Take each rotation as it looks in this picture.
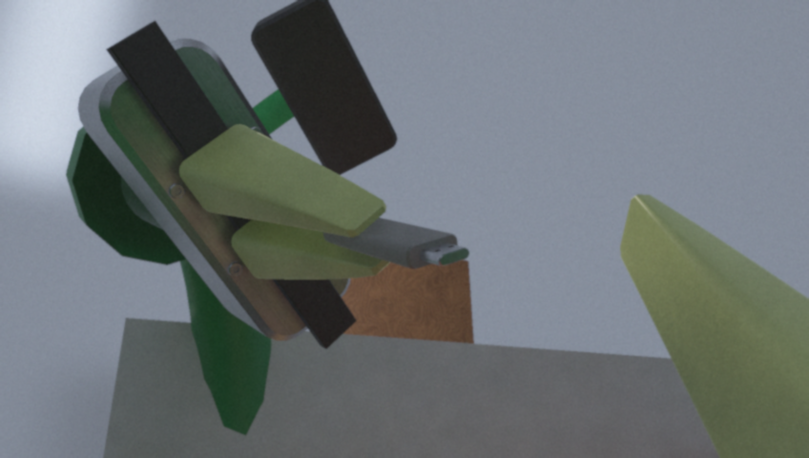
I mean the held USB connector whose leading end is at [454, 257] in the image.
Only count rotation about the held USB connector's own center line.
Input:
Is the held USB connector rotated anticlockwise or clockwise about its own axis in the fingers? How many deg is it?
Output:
Clockwise, 25°
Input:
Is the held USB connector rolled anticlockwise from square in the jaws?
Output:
No
